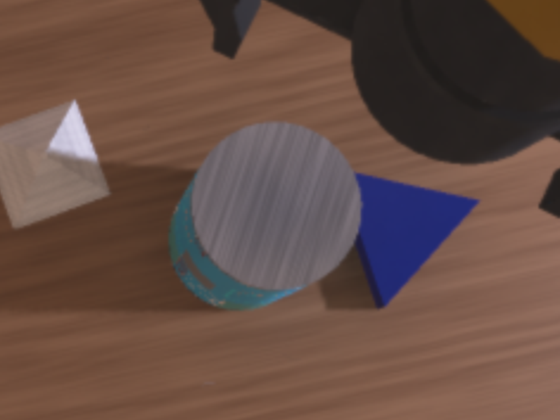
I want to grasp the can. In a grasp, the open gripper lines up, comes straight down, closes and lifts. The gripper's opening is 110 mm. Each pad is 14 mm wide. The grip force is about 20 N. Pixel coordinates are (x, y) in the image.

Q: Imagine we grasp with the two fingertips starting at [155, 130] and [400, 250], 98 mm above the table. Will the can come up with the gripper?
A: Yes
